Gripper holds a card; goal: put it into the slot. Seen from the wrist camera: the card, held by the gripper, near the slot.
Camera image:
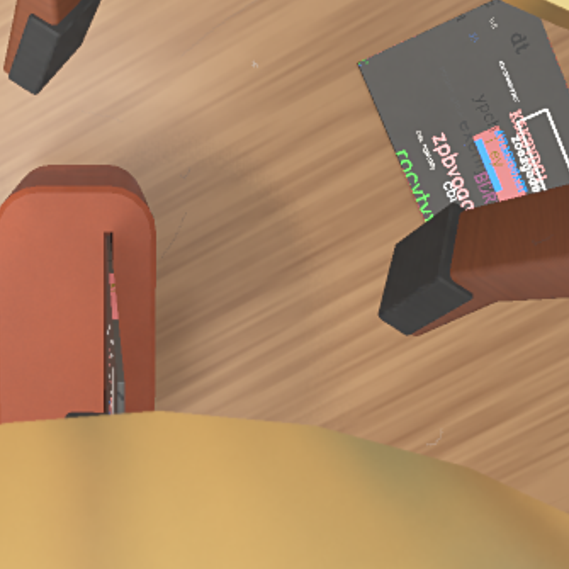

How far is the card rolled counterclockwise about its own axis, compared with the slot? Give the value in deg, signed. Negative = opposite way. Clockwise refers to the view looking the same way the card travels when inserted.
0
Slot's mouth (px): (108, 341)
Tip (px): (108, 342)
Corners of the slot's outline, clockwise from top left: (103, 231), (113, 231), (113, 447), (103, 447)
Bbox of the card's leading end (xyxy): [106, 240, 110, 440]
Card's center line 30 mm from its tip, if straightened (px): (110, 394)
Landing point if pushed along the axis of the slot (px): (108, 342)
